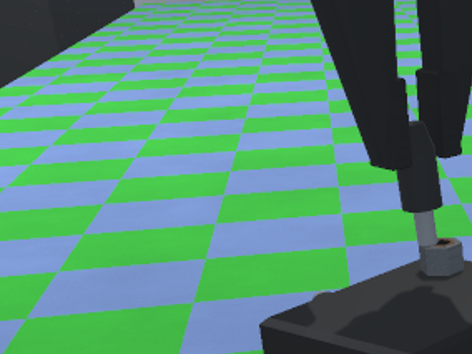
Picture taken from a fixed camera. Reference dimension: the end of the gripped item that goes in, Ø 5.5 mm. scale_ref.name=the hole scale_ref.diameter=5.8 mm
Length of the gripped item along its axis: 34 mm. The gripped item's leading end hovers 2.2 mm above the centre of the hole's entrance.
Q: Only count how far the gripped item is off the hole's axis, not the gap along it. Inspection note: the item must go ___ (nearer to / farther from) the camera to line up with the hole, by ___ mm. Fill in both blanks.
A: Farther from, 9.8 mm
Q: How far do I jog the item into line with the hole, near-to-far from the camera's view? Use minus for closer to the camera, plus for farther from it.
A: +9.8 mm
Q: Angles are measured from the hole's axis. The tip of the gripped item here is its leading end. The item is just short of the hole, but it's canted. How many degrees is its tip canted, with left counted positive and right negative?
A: -3.3°
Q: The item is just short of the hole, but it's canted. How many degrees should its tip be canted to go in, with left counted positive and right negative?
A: +3.3°
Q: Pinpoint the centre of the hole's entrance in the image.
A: (440, 242)
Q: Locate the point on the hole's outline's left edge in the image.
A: (430, 243)
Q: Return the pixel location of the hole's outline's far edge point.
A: (439, 239)
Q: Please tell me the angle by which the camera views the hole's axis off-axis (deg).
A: 73.9
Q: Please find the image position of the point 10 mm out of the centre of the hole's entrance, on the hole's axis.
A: (437, 208)
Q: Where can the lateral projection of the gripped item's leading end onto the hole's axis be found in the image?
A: (439, 235)
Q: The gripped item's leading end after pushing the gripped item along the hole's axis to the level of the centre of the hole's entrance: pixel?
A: (428, 253)
